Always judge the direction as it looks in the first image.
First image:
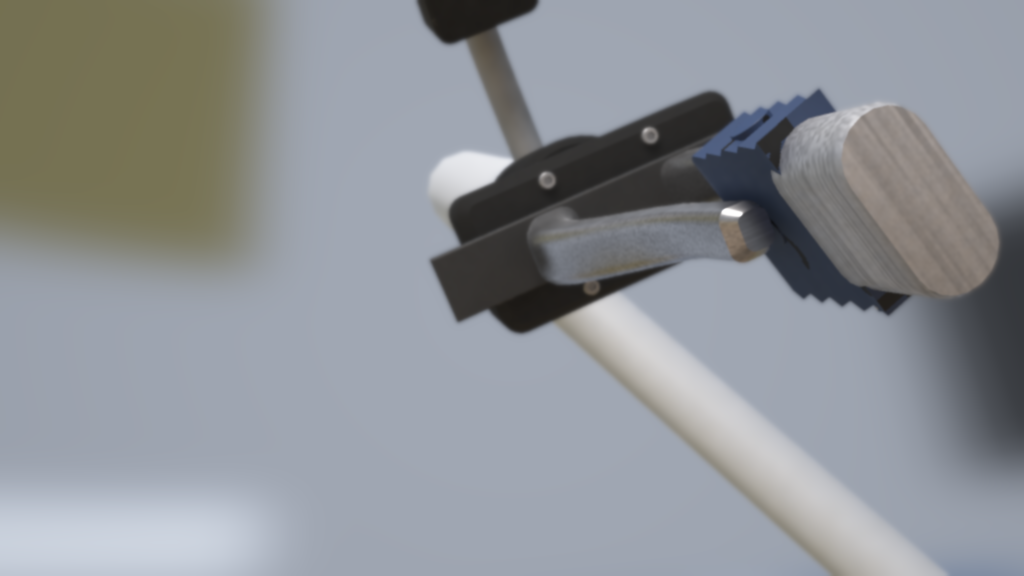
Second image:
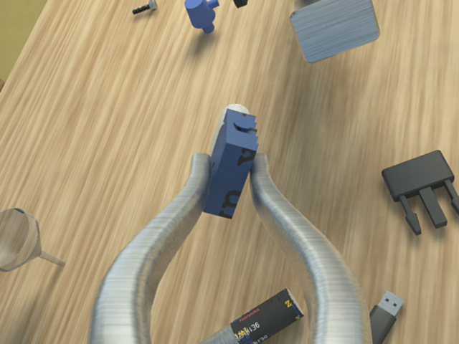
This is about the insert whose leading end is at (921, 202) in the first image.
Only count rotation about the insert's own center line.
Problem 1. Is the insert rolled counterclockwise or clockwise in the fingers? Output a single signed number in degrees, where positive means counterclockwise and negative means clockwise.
17

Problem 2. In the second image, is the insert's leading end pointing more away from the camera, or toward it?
away
